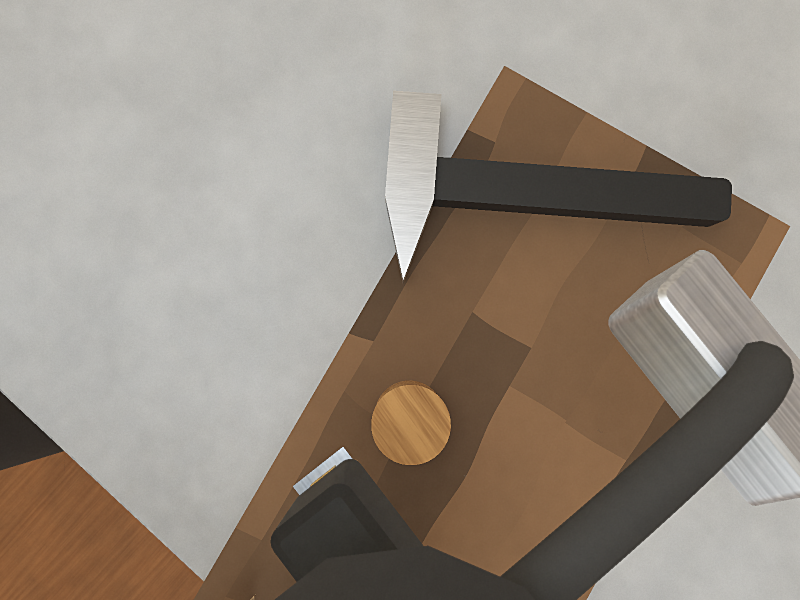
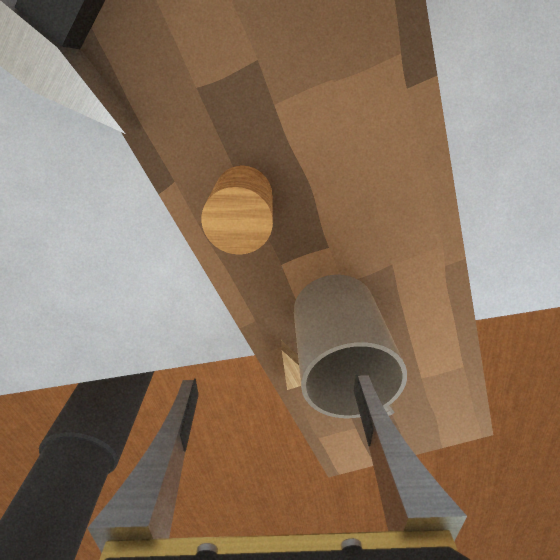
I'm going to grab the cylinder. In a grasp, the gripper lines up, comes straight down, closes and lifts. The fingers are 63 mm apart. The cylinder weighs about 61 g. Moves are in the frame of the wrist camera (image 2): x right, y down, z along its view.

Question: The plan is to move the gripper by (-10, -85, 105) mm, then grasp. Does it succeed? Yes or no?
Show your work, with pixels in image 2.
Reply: Open fingertips: (218, 220) and (308, 218)
Their height above the table: 42 mm
Way in: a finger hits the cylinder at (215, 236).
Answer: No

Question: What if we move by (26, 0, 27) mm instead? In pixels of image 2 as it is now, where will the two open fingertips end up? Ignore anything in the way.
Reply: (264, 369) and (395, 366)

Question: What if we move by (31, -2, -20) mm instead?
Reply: (273, 398) and (456, 394)

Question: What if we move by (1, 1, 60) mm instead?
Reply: (224, 356) and (334, 353)

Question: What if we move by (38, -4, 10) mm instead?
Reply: (292, 370) and (439, 366)

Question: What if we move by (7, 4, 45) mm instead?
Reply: (231, 367) and (350, 364)

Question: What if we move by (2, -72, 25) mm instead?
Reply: (213, 217) and (346, 214)

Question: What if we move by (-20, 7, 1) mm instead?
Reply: (149, 403) and (305, 399)

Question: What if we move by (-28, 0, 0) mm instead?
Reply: (126, 386) and (283, 382)
